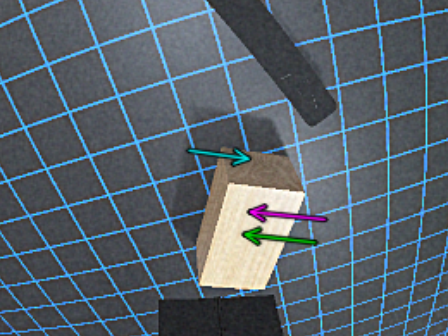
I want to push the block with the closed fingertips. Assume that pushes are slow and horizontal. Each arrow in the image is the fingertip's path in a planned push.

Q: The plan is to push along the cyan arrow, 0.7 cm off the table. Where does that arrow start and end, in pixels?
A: From [188, 150] to [248, 158]

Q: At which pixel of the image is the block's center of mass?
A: [244, 222]

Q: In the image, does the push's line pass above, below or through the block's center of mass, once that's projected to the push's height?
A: Above it

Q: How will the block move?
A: It slides, and turns clockwise by about 30° (seen from above).
